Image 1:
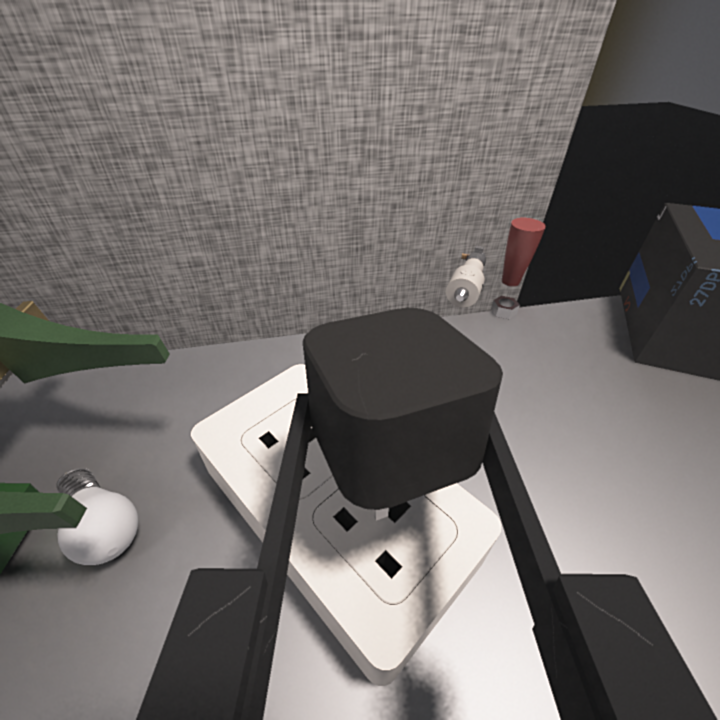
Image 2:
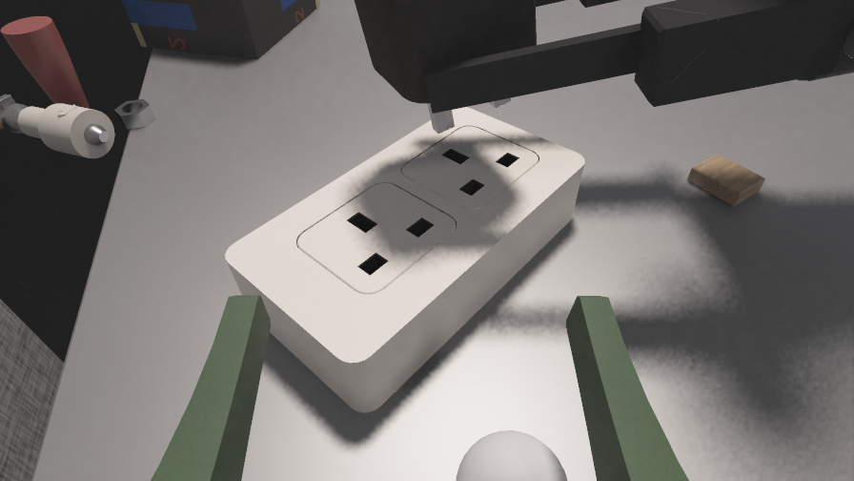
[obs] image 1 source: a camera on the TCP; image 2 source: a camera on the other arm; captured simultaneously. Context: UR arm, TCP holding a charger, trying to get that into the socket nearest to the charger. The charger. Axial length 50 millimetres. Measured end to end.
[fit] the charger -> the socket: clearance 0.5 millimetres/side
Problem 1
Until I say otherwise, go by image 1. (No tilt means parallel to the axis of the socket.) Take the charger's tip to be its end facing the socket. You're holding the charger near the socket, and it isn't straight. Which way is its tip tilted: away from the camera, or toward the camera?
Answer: toward
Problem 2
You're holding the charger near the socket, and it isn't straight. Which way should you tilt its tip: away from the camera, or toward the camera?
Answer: away
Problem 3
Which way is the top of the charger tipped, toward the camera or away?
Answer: away
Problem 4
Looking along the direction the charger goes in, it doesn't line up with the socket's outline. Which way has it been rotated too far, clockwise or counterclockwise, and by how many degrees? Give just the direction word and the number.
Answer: clockwise 22
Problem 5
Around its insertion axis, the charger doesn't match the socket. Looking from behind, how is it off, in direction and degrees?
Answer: Clockwise by 22°
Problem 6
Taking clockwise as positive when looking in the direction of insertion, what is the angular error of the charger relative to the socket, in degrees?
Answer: 22°
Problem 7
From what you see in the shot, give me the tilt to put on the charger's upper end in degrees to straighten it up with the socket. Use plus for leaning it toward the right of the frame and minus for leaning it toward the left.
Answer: 2°
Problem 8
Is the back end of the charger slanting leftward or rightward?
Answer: It slants leftward.
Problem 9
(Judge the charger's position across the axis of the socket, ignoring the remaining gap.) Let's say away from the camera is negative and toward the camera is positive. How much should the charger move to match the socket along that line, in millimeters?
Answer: +4.8 mm
